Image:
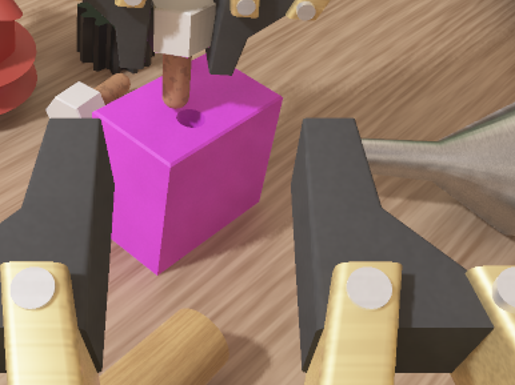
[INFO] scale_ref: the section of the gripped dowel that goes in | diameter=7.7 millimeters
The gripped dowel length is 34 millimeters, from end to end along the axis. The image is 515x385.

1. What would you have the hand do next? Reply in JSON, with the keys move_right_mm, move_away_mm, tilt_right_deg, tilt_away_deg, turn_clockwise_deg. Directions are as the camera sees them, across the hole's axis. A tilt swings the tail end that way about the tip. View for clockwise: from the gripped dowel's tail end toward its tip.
{"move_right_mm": 4.9, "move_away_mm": -2.2, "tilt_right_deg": 3, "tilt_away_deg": -3, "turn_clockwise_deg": 0}
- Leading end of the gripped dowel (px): [175, 106]
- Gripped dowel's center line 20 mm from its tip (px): [178, 43]
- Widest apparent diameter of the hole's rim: 30 px
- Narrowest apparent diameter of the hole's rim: 18 px
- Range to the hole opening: 22.6 cm
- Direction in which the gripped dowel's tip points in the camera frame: [-0.07, 0.76, 0.65]
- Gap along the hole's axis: 1.7 mm
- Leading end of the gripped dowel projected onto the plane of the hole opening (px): [174, 111]
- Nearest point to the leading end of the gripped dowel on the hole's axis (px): [191, 113]
